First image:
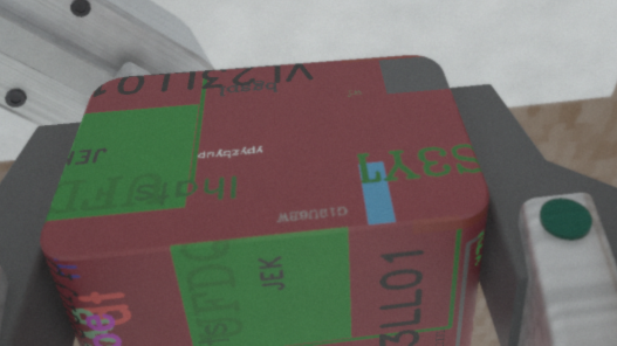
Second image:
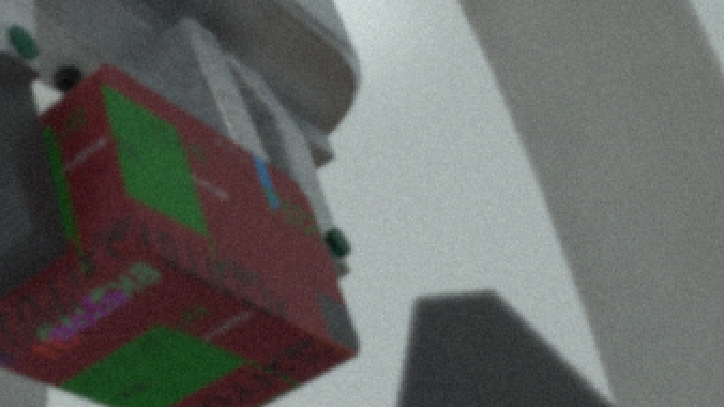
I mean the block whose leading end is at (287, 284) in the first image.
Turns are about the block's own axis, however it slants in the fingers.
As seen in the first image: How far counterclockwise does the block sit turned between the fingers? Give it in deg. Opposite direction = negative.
0.0
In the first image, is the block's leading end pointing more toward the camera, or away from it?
Away
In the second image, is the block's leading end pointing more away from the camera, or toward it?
Toward
